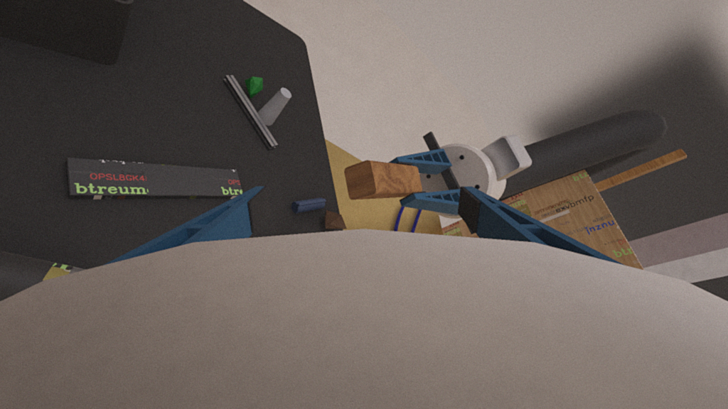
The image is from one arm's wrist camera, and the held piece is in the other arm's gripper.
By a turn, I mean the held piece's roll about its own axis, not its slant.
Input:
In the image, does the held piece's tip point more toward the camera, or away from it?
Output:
toward
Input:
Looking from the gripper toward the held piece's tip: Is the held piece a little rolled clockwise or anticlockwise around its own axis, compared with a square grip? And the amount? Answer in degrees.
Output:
14° anticlockwise
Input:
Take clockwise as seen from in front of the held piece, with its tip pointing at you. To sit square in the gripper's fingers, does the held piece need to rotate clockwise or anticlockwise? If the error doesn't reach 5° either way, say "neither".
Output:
anticlockwise
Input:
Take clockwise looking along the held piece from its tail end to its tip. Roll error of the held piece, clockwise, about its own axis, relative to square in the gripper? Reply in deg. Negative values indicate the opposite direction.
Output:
-14
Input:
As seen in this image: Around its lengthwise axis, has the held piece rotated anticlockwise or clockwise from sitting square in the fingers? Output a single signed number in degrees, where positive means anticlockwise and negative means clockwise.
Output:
-14
